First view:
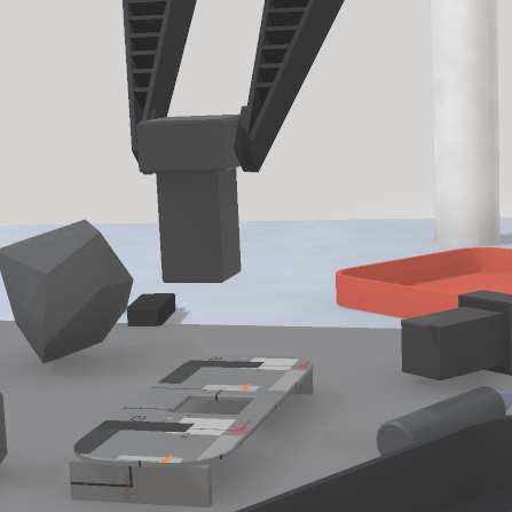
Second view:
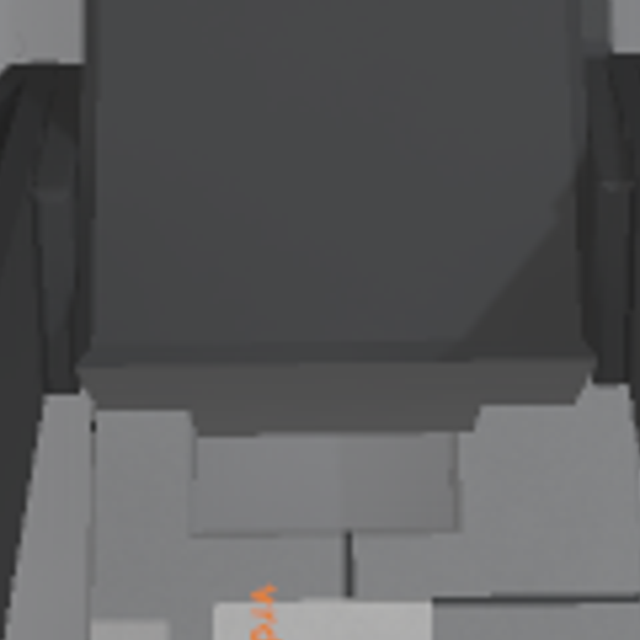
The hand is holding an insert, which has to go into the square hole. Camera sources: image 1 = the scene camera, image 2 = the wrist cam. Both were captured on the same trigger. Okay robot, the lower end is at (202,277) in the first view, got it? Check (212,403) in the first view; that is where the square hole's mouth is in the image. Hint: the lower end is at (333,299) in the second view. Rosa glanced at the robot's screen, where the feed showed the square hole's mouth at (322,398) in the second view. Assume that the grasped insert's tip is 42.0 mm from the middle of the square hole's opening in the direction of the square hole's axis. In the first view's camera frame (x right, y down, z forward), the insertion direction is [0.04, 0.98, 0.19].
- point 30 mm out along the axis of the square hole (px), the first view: (207,314)
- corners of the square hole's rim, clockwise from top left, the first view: (167,411), (189,393), (255,395), (236,414)
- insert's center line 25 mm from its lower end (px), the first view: (198,200)
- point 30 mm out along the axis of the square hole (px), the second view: (319,332)
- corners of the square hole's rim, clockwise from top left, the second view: (196,274), (446,270), (453,526), (194,531)
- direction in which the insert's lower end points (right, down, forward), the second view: [-0.02, 0.36, 0.93]
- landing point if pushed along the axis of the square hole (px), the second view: (336,397)
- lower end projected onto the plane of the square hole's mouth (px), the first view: (208,403)

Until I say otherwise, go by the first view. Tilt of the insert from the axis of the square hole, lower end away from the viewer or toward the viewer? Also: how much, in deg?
0°

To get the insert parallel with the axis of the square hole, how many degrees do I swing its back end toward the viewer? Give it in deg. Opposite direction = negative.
0

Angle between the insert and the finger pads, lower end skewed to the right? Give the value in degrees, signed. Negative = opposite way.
0
